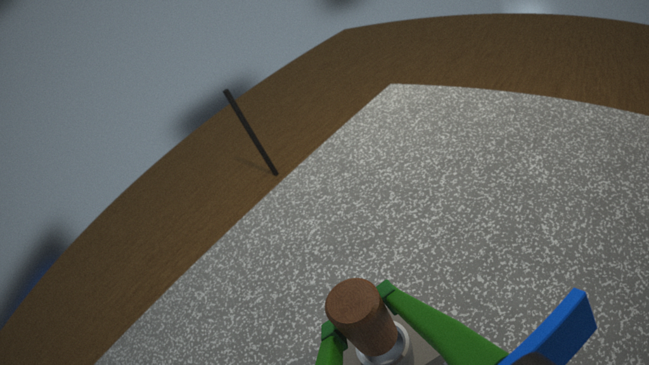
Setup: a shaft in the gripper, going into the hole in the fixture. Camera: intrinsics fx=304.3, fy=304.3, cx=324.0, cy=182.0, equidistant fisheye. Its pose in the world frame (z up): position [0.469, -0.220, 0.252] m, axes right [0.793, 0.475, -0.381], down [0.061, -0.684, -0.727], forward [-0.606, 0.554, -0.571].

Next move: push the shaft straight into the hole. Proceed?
Yes. It's lined up and straight, so slide it straight in.
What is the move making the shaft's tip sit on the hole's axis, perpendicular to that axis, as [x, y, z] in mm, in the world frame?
[-0.2, 0.2, 0.0]
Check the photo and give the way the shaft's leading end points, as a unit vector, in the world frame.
[-0.03, 0.01, -1.00]
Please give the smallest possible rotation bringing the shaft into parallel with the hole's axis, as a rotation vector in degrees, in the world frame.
[-1, -2, 0]
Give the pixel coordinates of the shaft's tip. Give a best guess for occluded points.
(376, 336)
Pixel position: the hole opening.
(381, 343)
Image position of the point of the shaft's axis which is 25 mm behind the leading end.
(367, 323)
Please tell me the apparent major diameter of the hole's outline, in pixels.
42 px
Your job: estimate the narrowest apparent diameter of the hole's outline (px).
37 px
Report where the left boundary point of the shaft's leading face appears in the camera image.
(357, 339)
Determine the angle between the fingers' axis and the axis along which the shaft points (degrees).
52°
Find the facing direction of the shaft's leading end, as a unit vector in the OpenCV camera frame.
[0.36, 0.71, 0.60]
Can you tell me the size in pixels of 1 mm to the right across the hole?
1.4
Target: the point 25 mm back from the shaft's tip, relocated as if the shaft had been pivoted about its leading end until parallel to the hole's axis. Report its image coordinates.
(366, 322)
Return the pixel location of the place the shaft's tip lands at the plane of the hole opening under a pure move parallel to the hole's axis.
(382, 344)
